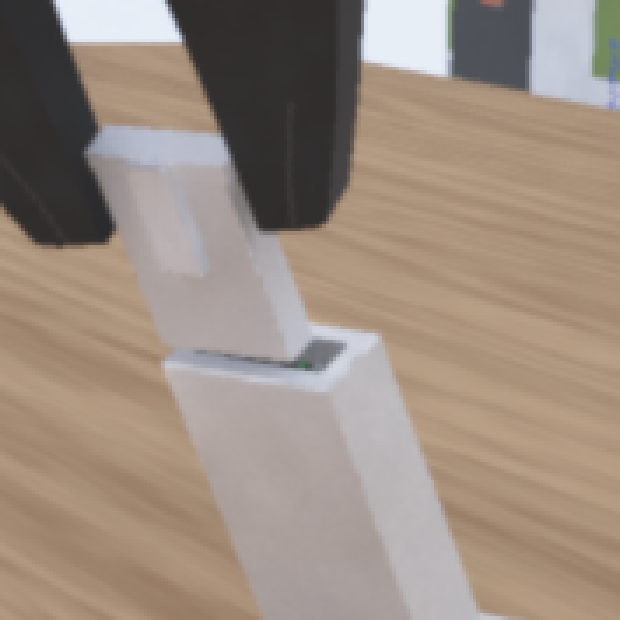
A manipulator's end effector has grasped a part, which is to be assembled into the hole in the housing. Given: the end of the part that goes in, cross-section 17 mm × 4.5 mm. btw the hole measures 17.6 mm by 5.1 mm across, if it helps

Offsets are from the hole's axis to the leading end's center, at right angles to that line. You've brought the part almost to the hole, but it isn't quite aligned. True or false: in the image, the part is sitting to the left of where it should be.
True
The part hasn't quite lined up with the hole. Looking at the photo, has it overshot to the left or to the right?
It has overshot to the left.
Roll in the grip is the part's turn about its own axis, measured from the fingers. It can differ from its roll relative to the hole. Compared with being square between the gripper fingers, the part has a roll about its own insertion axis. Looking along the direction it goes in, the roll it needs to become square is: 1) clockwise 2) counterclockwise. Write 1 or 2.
2
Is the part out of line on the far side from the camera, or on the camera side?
On the far side from the camera, 1 mm.
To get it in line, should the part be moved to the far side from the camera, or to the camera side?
To the camera side, 1 mm.
